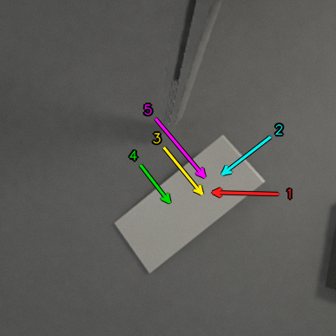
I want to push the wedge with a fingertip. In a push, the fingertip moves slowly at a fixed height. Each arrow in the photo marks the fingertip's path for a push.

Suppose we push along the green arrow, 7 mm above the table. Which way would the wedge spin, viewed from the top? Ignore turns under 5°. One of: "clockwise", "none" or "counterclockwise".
counterclockwise
